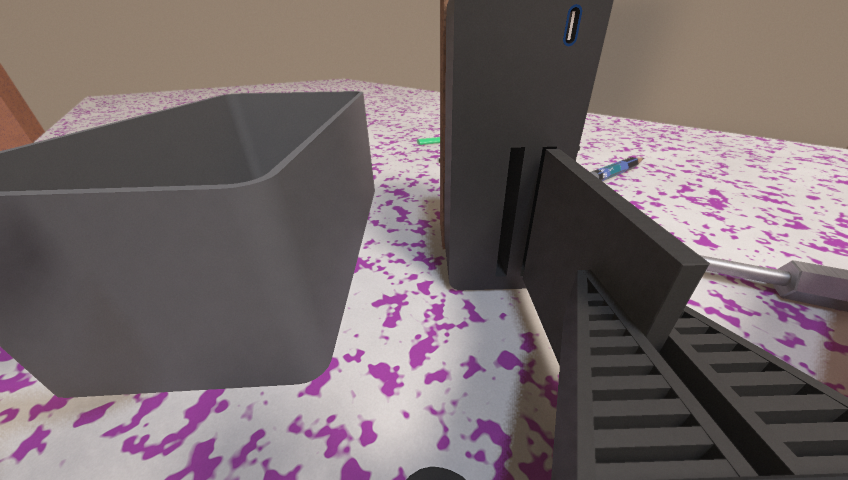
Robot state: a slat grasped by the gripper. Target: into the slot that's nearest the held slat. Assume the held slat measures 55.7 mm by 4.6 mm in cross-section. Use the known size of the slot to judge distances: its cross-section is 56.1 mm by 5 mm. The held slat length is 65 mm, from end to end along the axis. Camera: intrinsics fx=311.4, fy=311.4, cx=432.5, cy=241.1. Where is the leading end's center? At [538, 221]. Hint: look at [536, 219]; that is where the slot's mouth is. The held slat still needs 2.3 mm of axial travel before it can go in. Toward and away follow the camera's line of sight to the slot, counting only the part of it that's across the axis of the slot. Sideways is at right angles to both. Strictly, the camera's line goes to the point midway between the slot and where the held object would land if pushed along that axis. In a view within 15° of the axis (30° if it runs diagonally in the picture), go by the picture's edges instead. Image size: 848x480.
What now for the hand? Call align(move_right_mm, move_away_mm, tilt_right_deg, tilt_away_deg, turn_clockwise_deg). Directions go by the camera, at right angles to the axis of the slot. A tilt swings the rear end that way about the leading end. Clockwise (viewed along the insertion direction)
align(-0.1, 0.0, 0, 0, 0)
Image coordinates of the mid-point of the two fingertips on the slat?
[591, 294]
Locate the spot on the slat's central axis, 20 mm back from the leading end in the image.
[557, 250]
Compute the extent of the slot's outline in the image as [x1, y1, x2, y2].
[520, 146, 557, 275]
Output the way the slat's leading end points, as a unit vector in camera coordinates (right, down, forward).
[-0.02, -0.53, 0.85]
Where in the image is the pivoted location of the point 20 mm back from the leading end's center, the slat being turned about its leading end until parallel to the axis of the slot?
[557, 250]
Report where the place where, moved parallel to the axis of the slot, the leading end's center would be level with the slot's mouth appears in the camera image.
[536, 218]
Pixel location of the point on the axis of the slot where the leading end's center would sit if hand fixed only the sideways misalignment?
[538, 221]
